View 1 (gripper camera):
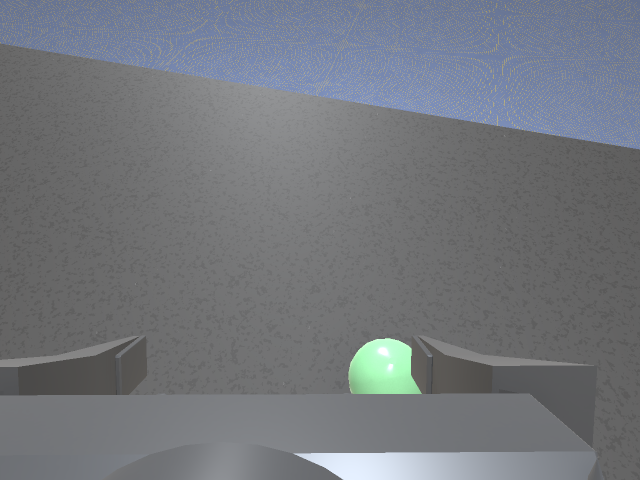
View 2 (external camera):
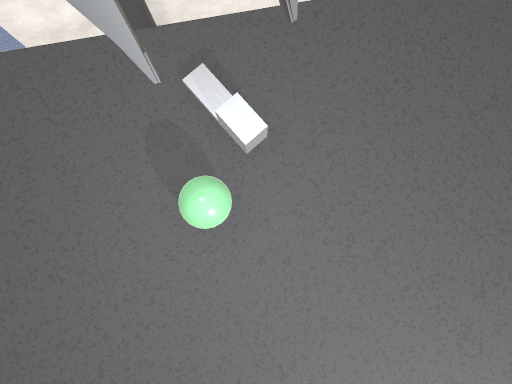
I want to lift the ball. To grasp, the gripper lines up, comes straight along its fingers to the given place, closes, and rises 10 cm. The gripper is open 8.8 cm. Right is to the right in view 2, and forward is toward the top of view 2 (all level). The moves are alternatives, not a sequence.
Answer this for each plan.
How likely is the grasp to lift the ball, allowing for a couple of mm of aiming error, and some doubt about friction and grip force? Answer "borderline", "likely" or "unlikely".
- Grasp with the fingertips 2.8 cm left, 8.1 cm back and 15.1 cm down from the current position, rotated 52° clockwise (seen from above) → likely
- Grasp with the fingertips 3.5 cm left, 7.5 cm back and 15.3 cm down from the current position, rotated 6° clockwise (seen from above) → likely
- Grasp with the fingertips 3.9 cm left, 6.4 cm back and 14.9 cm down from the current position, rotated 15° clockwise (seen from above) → unlikely
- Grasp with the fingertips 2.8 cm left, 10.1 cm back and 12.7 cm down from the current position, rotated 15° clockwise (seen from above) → unlikely
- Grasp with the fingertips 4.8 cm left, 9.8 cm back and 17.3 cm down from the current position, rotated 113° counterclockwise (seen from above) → unlikely
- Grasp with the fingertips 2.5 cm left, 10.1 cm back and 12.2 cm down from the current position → unlikely
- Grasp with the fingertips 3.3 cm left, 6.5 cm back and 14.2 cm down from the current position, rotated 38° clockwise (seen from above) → unlikely
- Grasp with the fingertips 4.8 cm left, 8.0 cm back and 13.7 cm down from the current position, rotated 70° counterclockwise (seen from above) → unlikely
